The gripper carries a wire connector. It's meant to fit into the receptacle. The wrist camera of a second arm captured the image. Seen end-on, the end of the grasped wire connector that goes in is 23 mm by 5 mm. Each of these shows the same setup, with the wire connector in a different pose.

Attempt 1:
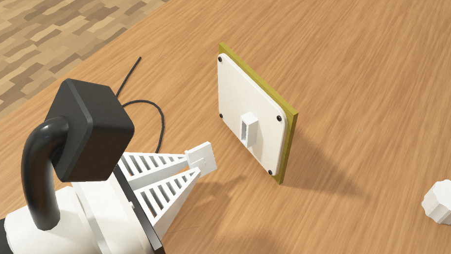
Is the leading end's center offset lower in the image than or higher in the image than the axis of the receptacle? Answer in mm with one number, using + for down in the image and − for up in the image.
4.1
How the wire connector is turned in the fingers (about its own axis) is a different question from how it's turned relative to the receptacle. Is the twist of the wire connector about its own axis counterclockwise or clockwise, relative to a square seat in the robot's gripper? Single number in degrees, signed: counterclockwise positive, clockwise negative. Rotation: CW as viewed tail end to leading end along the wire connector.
25.8
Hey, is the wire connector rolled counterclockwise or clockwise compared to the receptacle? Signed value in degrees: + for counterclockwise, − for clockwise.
25.8
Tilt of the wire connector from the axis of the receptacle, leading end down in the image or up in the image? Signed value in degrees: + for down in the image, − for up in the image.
0.7

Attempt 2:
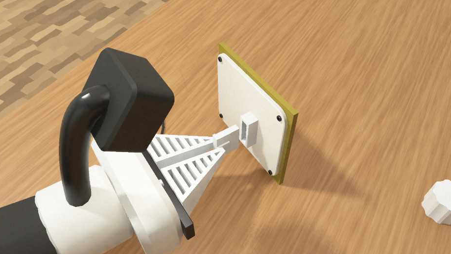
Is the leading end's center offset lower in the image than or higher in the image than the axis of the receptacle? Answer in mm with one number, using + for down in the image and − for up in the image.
0.0
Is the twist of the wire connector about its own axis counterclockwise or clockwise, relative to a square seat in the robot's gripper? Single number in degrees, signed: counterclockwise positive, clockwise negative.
0.0
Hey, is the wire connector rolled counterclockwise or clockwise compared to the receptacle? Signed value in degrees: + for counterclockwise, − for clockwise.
0.0
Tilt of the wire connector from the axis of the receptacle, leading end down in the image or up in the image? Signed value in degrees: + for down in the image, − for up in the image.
0.0

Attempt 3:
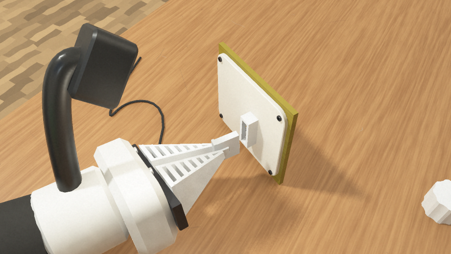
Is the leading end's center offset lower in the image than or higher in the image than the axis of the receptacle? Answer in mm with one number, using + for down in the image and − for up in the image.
4.3
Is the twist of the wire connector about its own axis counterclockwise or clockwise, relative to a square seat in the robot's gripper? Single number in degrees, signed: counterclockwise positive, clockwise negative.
-24.2
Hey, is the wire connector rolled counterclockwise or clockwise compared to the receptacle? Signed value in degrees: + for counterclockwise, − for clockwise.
-0.5
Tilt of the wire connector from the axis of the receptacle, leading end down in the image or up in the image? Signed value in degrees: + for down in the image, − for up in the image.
4.7

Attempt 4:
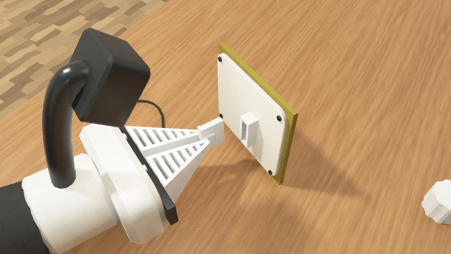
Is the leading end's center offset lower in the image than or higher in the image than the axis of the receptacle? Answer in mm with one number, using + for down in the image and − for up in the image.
-10.1
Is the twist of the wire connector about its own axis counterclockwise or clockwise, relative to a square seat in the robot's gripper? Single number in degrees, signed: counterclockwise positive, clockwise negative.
0.4
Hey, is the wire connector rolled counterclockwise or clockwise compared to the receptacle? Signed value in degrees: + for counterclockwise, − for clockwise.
5.0
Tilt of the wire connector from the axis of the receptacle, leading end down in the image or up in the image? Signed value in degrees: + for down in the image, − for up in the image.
0.0

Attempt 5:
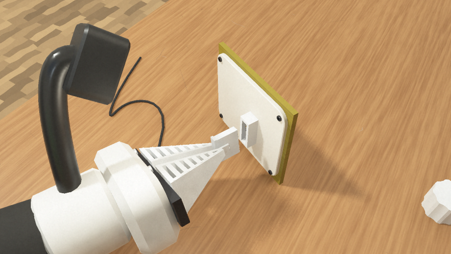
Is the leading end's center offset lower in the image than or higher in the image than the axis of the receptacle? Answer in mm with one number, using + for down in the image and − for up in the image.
2.1
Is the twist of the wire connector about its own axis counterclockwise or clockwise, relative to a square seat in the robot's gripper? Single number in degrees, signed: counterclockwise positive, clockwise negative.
-18.1
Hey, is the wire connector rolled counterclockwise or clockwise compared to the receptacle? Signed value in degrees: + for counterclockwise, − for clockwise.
10.0
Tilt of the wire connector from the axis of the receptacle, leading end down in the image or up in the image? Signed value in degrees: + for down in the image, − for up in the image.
0.0

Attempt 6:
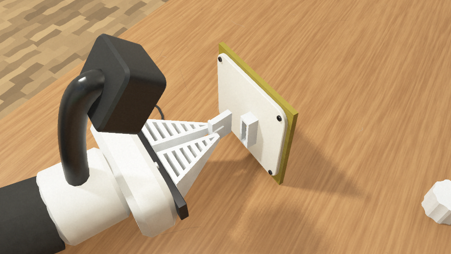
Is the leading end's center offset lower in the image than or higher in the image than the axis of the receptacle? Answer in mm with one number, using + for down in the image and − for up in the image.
-13.4
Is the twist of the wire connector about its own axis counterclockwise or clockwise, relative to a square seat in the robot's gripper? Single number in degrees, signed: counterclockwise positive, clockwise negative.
0.1
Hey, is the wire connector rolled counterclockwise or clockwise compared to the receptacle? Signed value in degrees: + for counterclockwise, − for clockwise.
-1.1
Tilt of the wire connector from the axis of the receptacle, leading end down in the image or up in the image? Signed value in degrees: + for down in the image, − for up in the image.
-6.2

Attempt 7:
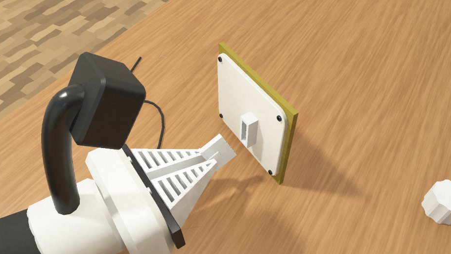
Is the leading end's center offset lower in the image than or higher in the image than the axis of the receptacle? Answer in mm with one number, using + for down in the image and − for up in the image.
2.4
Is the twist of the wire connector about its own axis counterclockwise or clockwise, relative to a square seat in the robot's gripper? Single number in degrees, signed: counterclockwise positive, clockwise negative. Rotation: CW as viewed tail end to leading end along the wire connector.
10.1
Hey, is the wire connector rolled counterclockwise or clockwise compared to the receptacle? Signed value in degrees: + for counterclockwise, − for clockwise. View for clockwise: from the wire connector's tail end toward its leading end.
18.8
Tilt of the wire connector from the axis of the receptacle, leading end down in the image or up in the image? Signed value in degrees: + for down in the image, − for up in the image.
-11.2

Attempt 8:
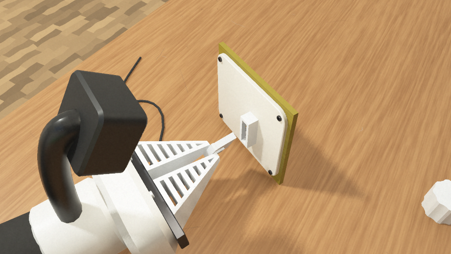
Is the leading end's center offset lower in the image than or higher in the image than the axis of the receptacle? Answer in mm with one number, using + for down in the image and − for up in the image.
0.0
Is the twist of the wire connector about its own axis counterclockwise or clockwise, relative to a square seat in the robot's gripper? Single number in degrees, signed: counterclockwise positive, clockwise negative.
-24.5
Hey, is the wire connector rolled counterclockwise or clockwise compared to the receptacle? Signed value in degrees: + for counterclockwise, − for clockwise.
-24.6
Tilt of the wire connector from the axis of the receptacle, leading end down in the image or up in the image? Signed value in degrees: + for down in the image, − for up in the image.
-3.2
